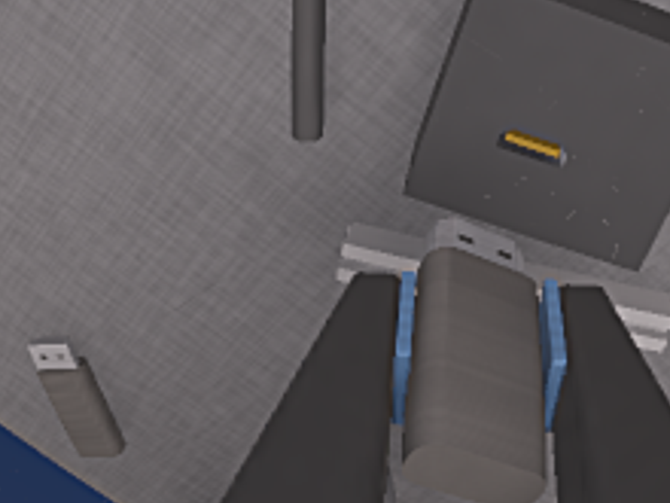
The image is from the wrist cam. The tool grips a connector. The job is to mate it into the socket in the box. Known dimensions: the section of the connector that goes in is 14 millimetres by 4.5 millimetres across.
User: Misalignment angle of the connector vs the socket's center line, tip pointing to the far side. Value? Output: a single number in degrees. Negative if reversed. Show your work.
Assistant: Tip at (478, 239)
30 mm back along its center line: (476, 393)
If it were straight, that would be at (468, 368)
The difference has a component of 26.5 px to the far side
At about 6.35 px/mm, that's 26.5 / 6.35 = 4.2 mm
Its rear end leans asin(4.2 / 30) = 8° that way, so its tip points to the near side
Answer: -8

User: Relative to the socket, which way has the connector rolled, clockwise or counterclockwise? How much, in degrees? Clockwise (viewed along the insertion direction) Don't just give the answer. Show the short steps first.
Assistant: Across its tip, its midline runs from (435, 221) to (520, 256)
Matched to the socket, that would run from (433, 226) to (522, 251)
So it's rolled about 8° clockwise
Answer: 8° clockwise

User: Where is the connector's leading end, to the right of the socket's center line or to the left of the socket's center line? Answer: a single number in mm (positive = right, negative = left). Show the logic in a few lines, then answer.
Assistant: Tip at (478, 239), socket at (533, 147)
Gap along the axis ≈ 50.0 mm
Pushed straight in, it lands at (487, 108)
Its miss has a component of 45.6 px left
Scale that way ≈ 5.05 px/mm
Offset = 45.6 / 5.05 = 9.0 mm
Answer: -9.0

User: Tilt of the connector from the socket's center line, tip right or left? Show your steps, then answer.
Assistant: Tip at (478, 239)
30 mm back along its center line: (476, 393)
If it were straight, that would be at (468, 368)
The difference has a component of 8.2 px right
At about 8.32 px/mm, that's 8.2 / 8.32 = 1.0 mm
Its rear end leans asin(1.0 / 30) = 2° that way, so its tip points left
Answer: Left

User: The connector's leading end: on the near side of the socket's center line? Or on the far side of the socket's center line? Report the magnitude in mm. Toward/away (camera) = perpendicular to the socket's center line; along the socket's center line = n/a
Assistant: 8.4 mm to the near side
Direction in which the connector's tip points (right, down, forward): [0.07, -0.56, 0.83]
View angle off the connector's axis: 39°
